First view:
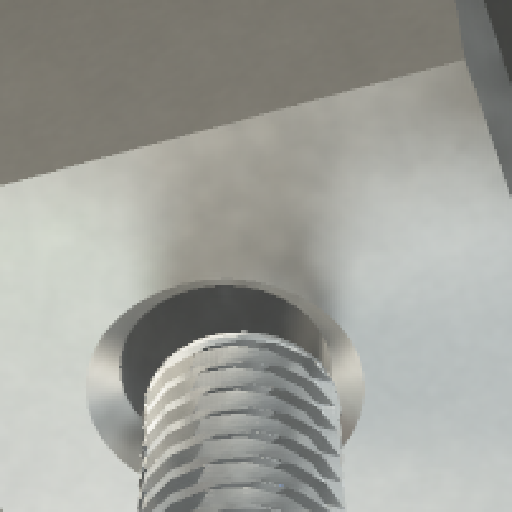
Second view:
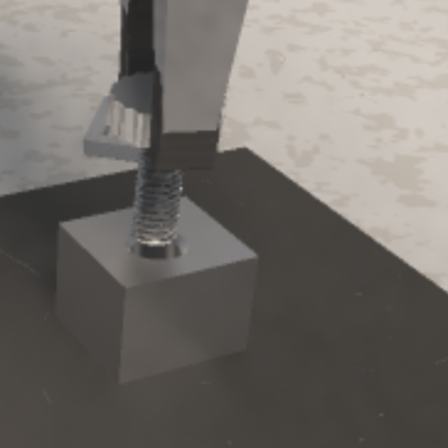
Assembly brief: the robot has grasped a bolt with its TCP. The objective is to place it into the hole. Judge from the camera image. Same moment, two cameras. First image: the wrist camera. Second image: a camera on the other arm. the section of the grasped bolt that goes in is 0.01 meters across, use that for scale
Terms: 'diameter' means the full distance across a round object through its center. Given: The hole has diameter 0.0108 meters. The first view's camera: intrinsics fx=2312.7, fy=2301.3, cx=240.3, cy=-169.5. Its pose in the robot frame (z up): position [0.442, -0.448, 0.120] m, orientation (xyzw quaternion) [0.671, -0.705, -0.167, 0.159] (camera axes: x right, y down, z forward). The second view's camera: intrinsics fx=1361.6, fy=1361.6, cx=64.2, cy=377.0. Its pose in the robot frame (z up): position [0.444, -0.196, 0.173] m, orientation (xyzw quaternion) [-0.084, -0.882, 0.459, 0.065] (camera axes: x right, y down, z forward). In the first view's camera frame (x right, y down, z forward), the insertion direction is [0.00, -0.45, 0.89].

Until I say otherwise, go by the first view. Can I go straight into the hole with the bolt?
No. Shift the bolt 1 mm left and 1 mm to the far side. Then push it straight in.
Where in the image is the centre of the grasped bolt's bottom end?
(241, 404)
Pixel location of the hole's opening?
(225, 391)
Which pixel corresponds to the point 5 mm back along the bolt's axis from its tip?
(241, 475)
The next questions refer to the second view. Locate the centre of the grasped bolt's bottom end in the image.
(153, 235)
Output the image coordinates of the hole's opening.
(156, 243)
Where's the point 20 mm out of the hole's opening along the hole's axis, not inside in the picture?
(163, 159)
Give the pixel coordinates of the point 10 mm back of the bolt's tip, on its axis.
(157, 193)
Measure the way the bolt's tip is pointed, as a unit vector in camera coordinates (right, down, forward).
[-0.05, 0.82, 0.57]
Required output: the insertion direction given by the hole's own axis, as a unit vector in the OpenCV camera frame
[-0.04, 0.82, 0.57]
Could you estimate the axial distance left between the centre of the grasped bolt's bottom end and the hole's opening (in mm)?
2
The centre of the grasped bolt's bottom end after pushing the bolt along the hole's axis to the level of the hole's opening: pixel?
(152, 242)
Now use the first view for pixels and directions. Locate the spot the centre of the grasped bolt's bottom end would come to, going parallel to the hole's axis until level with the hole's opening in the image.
(241, 381)
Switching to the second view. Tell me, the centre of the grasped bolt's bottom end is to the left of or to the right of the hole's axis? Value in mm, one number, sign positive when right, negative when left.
-1
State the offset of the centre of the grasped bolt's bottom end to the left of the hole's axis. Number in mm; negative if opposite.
1
